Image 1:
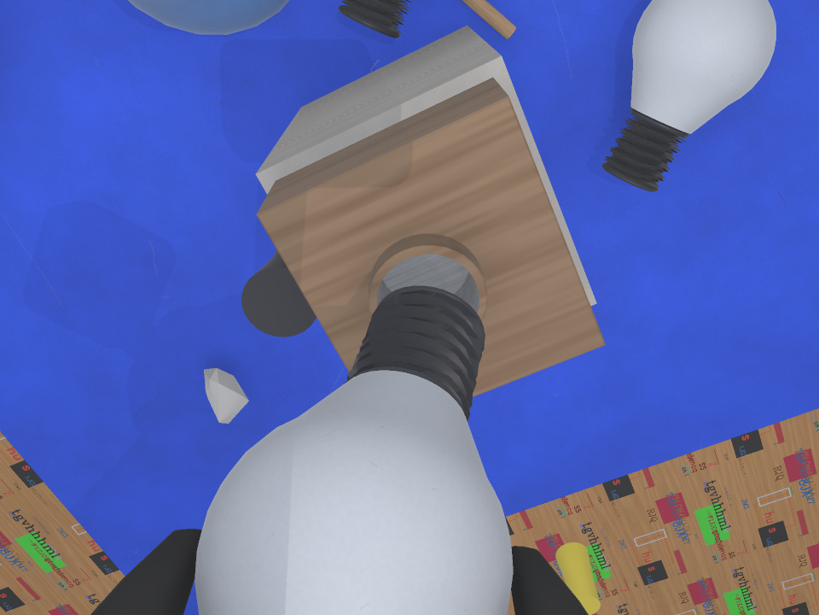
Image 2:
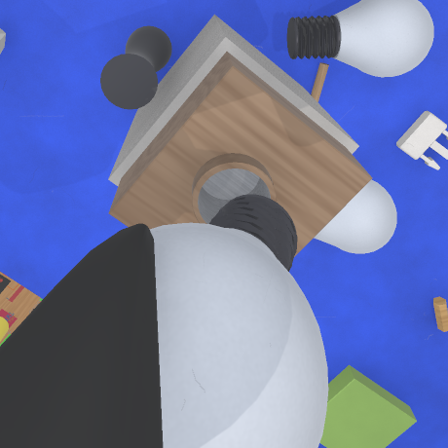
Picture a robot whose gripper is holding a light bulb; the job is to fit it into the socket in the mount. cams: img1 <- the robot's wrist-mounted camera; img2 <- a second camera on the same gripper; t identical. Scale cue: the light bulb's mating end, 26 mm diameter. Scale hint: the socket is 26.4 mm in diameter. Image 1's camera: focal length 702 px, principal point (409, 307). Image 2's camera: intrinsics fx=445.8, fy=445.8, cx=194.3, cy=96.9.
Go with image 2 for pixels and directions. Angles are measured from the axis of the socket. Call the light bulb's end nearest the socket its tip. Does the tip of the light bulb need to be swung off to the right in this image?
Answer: No.

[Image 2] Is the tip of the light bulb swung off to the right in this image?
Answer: Yes.

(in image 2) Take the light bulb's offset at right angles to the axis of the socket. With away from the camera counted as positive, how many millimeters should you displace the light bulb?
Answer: 2.0 mm

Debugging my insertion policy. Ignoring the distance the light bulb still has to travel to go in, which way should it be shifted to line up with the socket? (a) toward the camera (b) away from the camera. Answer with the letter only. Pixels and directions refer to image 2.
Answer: b

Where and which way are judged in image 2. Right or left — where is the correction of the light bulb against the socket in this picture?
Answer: Left

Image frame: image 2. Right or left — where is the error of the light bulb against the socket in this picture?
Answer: Right

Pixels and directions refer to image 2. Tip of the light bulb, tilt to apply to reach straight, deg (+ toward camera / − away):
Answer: 10°

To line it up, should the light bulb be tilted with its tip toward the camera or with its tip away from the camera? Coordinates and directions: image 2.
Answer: Tilt it 10° with its tip toward the camera.

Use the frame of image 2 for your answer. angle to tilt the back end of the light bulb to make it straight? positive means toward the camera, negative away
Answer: -10°
